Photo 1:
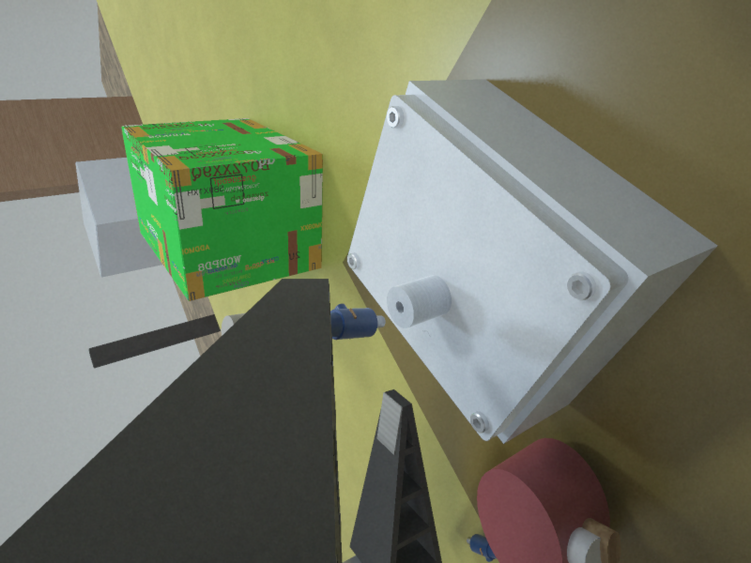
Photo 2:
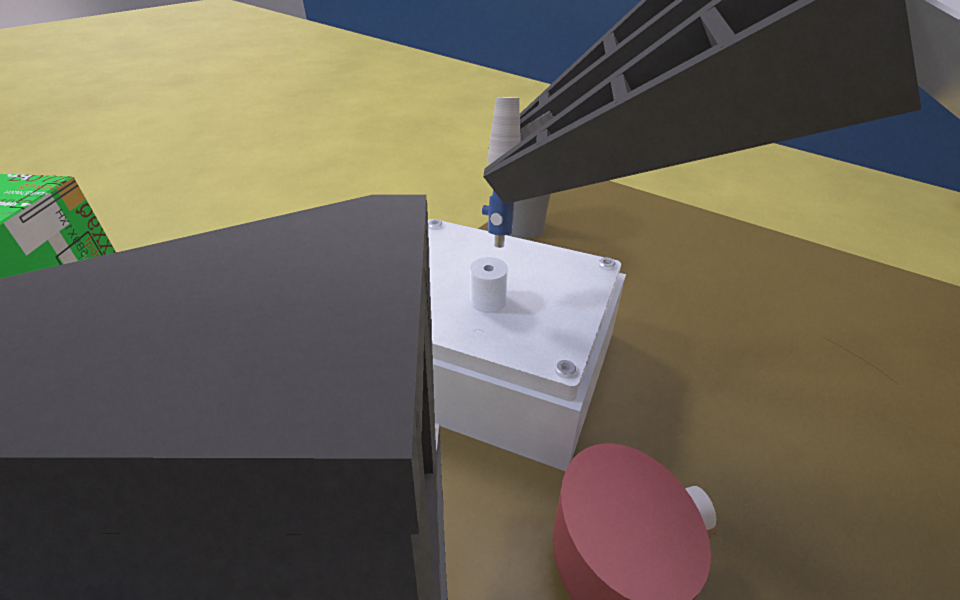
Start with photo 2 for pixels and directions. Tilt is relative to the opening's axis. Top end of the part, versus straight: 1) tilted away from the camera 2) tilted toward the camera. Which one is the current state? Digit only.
1

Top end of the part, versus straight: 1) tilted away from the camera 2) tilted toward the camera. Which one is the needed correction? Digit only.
2

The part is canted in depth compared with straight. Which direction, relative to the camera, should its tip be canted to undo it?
Away from the camera

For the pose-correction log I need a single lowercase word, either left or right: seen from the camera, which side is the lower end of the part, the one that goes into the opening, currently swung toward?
left

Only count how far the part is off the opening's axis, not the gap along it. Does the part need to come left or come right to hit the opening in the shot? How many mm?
Left, 3.5 mm

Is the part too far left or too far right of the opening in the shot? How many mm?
Right, 3.5 mm

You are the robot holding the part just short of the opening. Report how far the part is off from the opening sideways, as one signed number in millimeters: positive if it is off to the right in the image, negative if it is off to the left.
+3.5 mm
